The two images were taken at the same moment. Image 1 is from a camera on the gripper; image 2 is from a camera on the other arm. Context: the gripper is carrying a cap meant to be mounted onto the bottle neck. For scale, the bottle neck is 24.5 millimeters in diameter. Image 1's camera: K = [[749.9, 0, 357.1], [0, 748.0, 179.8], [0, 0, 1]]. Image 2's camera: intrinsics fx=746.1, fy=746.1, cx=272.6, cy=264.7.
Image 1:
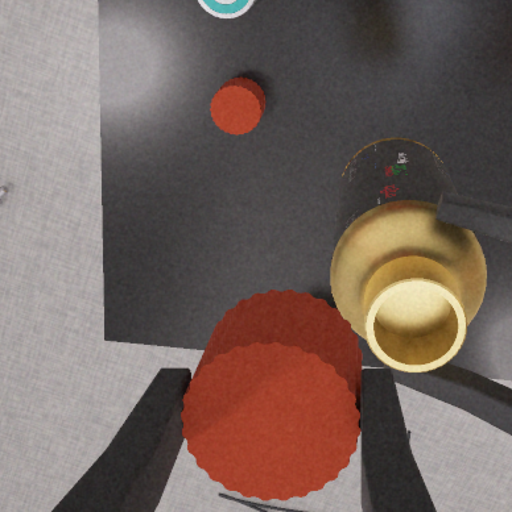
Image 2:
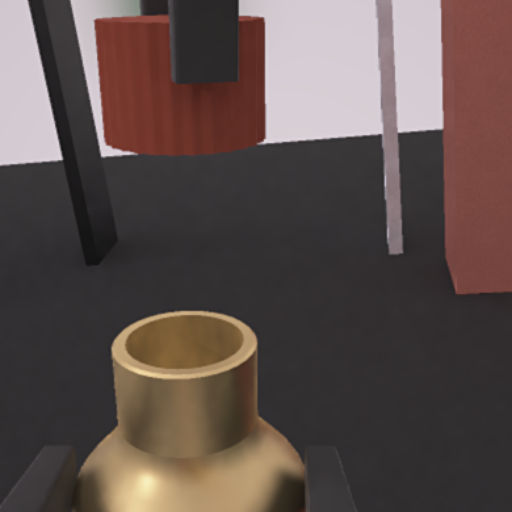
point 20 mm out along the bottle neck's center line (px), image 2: [179, 228]
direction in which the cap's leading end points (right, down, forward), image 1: [0.02, -0.26, 0.97]
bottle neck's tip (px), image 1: [415, 327]
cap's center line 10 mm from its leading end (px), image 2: [183, 85]
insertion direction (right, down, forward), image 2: [0.00, 0.93, 0.36]
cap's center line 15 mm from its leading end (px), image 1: [275, 402]
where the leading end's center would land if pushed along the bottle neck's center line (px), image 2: [191, 276]
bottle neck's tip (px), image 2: [184, 340]
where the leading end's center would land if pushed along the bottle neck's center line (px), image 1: [297, 301]
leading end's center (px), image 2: [185, 138]
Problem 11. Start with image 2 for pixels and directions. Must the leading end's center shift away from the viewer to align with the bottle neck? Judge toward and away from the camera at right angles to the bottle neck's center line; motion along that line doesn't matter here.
no
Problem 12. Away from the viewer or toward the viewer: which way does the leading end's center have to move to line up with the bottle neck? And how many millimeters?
28.6 mm toward
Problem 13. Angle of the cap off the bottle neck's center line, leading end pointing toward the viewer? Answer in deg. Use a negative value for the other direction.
0.6
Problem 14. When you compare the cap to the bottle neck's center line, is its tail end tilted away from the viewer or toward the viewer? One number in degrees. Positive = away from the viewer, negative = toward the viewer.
0.6
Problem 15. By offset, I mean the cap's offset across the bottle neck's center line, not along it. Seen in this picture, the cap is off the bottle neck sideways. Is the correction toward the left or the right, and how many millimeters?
Toward the left, 1.8 mm
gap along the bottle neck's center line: 28.6 mm
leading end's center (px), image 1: [284, 360]
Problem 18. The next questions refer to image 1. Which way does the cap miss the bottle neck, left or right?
left
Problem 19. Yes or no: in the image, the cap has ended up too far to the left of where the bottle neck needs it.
Yes
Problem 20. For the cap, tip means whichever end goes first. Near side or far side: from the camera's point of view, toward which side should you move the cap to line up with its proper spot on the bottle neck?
Far side
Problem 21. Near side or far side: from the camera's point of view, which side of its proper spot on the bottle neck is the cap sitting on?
Near side
